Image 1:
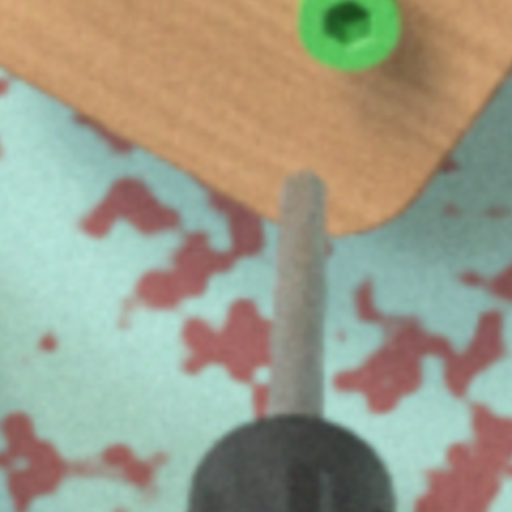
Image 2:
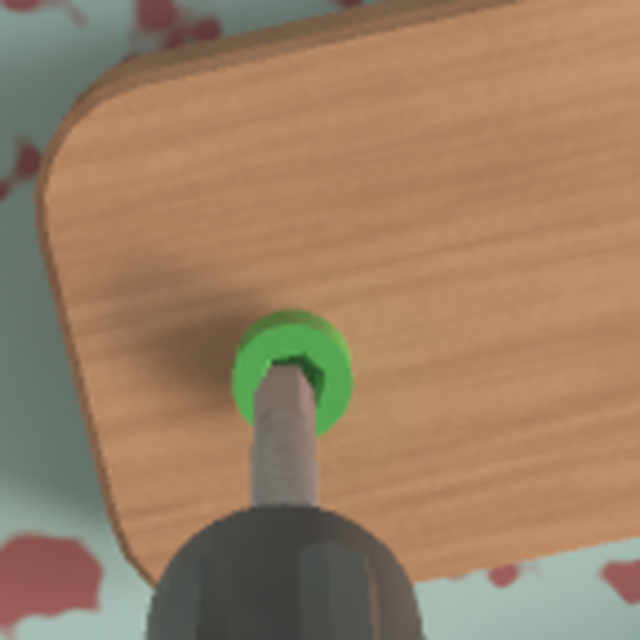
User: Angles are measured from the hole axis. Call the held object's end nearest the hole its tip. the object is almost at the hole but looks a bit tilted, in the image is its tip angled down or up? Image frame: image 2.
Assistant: its tip is angled up.

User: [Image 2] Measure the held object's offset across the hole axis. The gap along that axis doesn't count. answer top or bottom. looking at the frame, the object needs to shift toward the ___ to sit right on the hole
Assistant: bottom

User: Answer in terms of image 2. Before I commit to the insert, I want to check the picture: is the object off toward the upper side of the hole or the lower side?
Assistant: It's off toward the upper side in the picture.

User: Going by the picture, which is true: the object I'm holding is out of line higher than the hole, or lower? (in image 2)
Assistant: higher

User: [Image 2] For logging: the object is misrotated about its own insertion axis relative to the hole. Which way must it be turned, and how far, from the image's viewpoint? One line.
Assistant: counterclockwise 13 degrees

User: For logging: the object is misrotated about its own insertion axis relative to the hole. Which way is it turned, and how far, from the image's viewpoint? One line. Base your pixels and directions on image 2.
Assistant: clockwise 13 degrees
